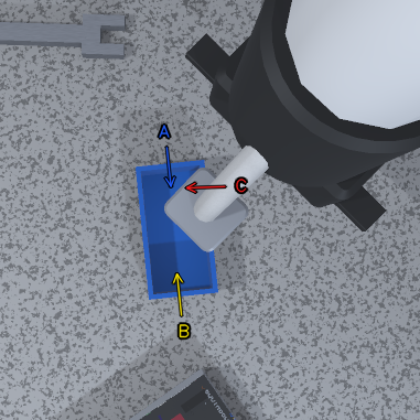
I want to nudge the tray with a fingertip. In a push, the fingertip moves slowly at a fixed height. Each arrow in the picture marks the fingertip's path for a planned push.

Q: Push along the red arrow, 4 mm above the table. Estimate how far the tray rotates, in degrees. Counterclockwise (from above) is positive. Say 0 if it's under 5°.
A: 18
